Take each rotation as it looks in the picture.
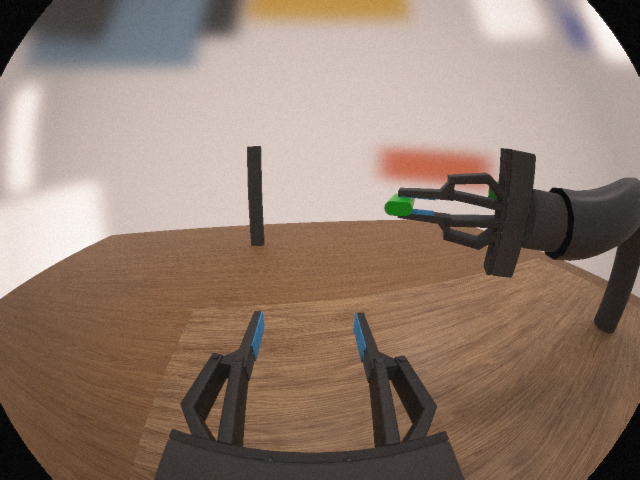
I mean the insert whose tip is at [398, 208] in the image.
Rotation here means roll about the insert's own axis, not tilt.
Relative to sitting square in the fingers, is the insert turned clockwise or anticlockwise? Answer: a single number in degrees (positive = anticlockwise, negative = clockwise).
3
